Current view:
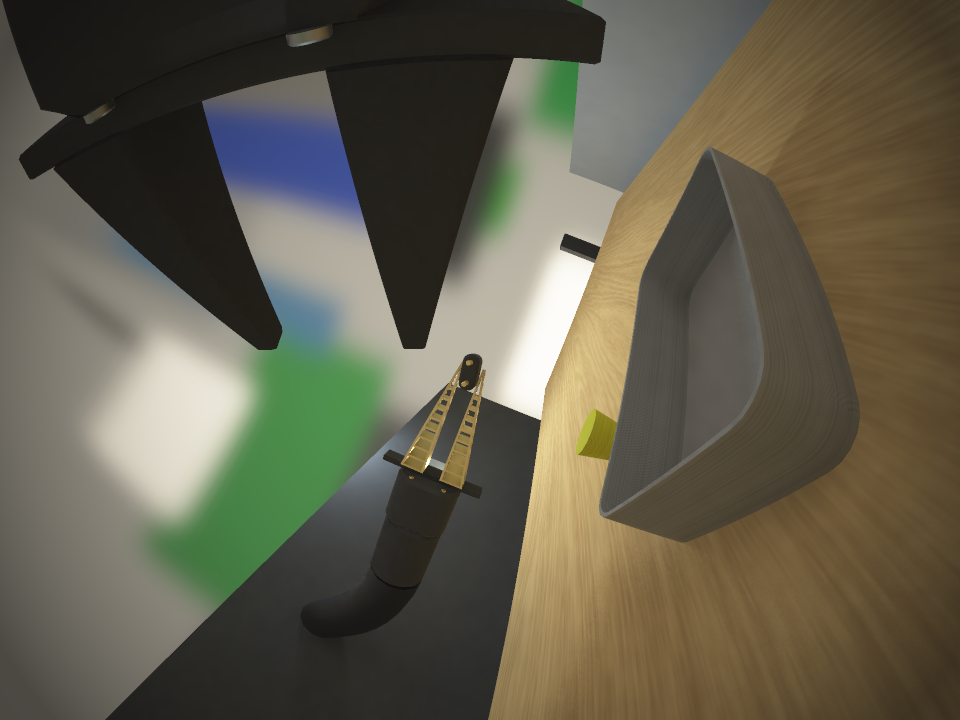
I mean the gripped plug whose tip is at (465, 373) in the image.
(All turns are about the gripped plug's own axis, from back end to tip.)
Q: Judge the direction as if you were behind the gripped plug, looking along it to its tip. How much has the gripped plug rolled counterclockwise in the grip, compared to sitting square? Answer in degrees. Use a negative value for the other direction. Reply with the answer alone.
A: -9

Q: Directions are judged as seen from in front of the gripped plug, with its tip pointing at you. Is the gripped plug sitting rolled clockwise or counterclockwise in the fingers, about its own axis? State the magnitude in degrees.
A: 9° counterclockwise

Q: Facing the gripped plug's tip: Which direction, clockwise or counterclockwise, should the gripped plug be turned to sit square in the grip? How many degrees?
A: 9° clockwise

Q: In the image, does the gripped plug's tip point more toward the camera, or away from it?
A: Toward
